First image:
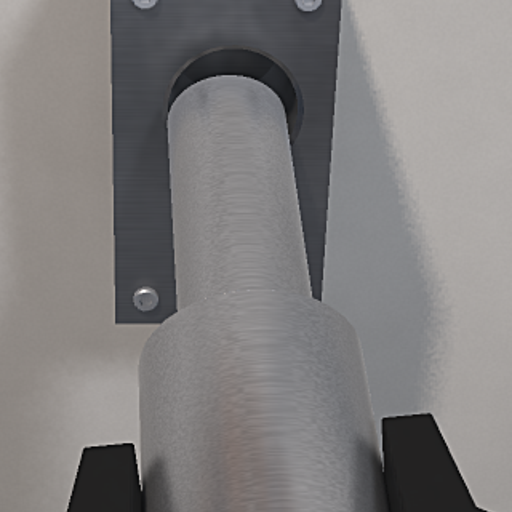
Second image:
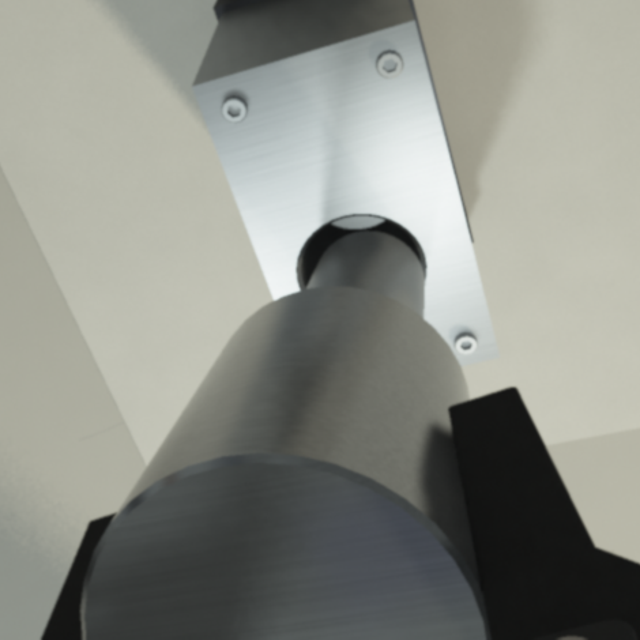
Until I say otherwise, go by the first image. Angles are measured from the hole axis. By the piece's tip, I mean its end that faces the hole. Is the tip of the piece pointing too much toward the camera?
Yes
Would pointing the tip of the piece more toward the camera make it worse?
Yes
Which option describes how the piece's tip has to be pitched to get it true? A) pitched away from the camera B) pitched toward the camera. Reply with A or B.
A
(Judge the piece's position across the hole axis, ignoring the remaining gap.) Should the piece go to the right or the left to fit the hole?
It should go to the right.
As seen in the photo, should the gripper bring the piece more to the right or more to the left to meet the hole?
It should bring it more to the right.
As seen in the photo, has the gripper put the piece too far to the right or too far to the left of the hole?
It has put it too far to the left.
